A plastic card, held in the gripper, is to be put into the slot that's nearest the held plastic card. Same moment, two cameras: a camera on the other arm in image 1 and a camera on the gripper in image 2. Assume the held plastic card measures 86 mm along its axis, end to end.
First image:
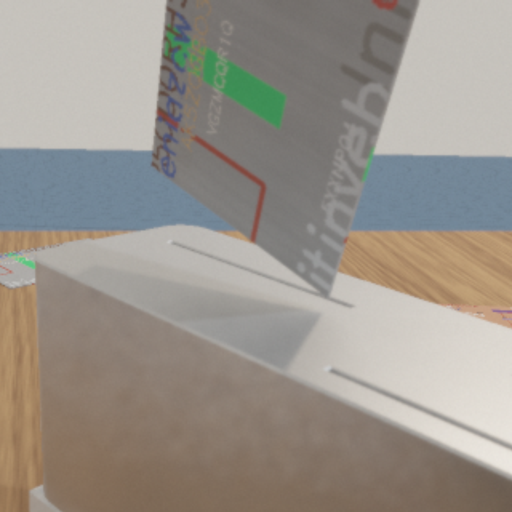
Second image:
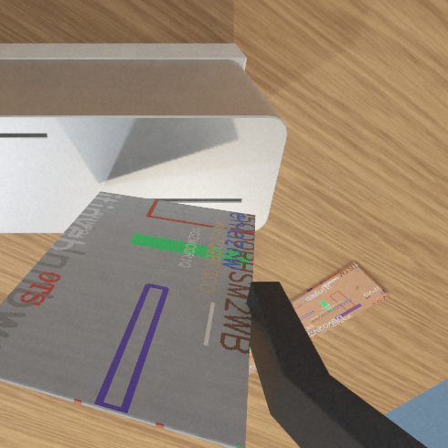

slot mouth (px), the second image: [168, 200]
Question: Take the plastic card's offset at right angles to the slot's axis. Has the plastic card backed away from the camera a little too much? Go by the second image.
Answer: No
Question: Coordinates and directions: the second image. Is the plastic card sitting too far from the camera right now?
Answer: No
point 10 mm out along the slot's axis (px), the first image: [255, 225]
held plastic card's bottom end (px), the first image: [233, 227]
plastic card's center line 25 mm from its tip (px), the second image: [158, 237]
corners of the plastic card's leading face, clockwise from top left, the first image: [155, 169], [158, 168], [324, 293], [321, 294]
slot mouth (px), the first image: [252, 270]
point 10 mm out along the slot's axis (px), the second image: [171, 216]
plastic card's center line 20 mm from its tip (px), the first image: [249, 140]
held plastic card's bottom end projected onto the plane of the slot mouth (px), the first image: [230, 275]
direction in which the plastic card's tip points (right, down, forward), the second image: [0.30, -0.36, 0.88]
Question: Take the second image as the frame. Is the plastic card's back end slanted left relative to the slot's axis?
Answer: yes
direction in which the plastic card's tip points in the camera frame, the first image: [-0.12, 0.69, 0.71]
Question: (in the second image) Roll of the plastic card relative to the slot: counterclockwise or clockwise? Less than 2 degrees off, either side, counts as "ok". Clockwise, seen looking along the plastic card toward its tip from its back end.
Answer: ok
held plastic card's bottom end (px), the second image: [174, 203]
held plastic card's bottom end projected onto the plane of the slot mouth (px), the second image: [171, 186]
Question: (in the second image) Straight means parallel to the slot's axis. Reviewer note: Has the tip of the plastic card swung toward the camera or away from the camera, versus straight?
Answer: The tip has swung 14.0° away from the camera.
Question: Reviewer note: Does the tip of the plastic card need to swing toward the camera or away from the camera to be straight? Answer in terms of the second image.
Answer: The tip needs to swing 14.0° toward the camera.
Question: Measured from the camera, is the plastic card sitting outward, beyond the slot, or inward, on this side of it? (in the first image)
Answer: Inward
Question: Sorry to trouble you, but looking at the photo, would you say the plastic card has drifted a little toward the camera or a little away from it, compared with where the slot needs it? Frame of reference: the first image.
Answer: toward
